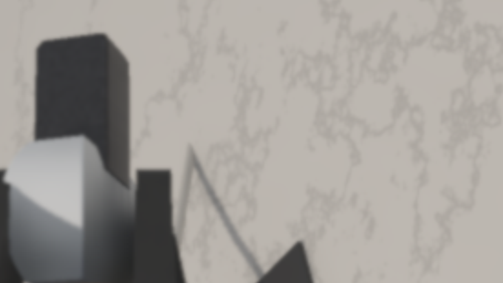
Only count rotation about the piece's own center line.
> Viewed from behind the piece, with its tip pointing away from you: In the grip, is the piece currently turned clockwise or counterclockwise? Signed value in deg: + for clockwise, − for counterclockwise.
-17
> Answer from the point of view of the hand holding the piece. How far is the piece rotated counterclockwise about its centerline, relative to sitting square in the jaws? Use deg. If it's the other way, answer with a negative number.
17
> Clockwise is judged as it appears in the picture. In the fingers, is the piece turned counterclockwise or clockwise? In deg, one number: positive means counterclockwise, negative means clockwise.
17
